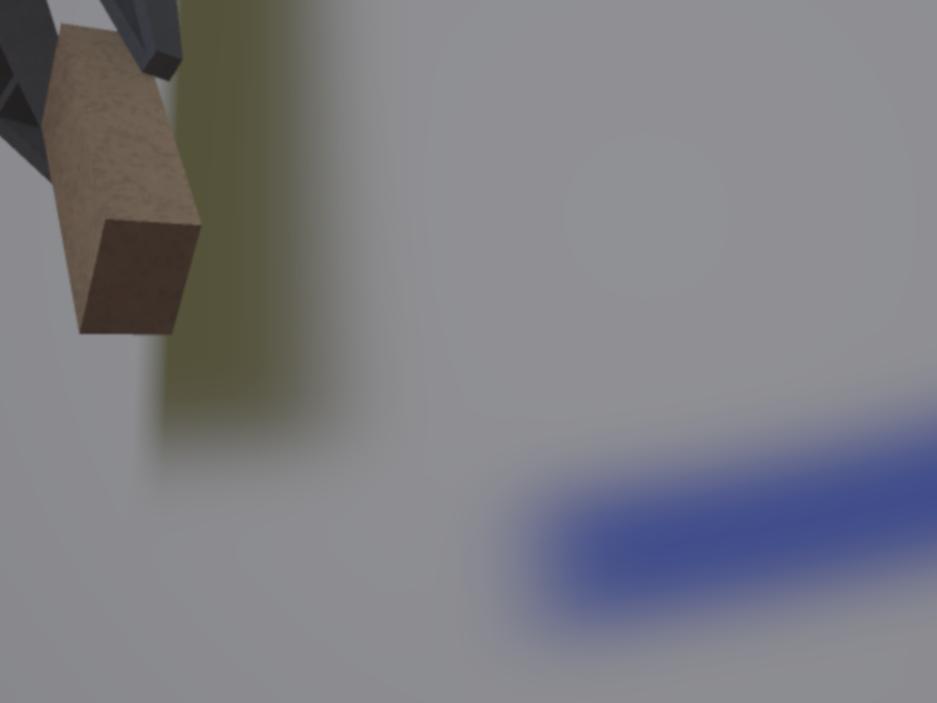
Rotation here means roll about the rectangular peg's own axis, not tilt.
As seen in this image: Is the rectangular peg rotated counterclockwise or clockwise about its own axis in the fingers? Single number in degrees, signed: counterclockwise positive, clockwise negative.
17
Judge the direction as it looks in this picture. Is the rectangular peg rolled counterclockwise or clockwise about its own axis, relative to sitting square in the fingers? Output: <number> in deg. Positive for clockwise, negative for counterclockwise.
-17
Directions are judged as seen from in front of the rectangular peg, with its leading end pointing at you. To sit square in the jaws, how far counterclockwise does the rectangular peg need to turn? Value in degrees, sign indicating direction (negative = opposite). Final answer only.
-17
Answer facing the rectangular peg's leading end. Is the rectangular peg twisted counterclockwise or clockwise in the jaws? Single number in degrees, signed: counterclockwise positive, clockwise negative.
17
